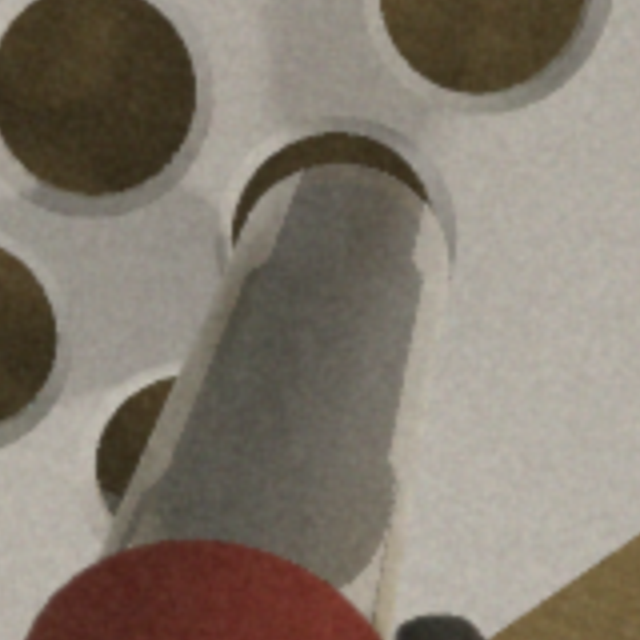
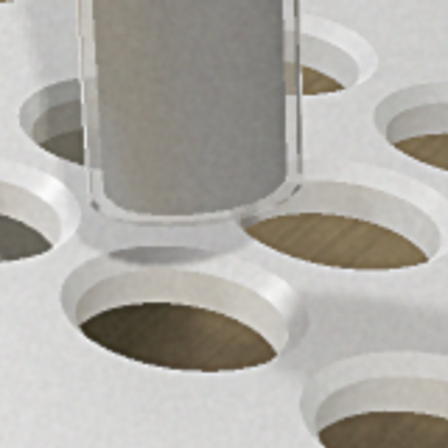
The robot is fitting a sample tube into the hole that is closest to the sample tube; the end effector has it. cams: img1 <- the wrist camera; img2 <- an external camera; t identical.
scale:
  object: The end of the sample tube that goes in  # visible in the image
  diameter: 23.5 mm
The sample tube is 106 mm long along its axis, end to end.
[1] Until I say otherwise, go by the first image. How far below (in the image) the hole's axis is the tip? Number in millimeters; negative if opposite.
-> 1

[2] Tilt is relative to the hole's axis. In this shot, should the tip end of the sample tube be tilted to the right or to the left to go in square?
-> It should be tilted to the left.

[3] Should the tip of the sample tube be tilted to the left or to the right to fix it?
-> The tip should be tilted to the left.

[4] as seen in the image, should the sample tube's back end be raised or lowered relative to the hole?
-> it should be raised.

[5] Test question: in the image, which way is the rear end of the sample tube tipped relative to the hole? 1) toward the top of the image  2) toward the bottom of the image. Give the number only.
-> 2
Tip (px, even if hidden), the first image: [342, 264]
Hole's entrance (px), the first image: [335, 239]
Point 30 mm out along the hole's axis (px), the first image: [355, 277]
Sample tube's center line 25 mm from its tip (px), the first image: [317, 351]
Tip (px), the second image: [194, 197]
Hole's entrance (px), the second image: [183, 306]
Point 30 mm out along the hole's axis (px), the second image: [228, 60]
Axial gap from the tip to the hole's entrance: 14 mm
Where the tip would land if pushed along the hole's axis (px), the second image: [175, 304]
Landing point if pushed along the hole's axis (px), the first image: [334, 248]

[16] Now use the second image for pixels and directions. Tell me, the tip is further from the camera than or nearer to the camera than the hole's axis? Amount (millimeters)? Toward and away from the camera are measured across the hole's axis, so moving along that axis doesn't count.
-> 0 mm
